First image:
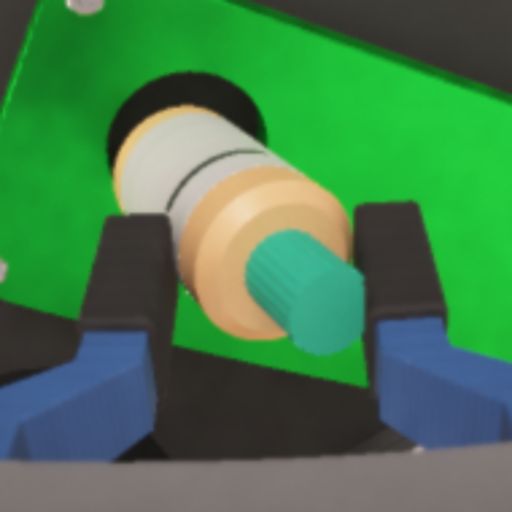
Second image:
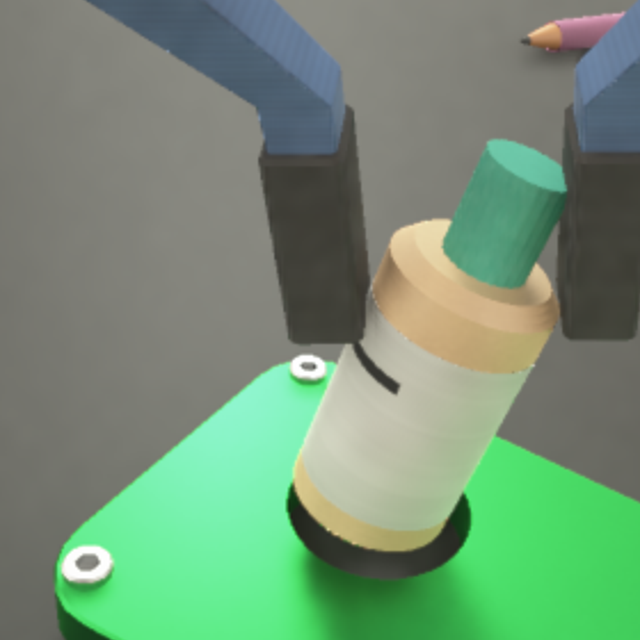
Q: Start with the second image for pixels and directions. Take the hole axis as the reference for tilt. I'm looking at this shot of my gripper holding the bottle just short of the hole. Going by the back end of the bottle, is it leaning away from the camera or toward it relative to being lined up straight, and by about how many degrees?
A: Away from the camera, 5°
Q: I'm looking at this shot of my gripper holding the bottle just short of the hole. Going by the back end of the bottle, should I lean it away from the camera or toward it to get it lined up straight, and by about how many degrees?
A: Toward the camera, 5°
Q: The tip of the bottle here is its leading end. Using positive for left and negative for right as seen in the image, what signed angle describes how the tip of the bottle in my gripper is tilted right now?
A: 12°
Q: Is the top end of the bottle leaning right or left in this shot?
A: Right.
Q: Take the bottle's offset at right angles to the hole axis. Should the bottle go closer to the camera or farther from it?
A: Farther
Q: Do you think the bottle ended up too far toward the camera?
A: Yes
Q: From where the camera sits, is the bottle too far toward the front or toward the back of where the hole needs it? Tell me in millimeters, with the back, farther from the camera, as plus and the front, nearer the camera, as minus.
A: -2 mm
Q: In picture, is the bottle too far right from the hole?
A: No
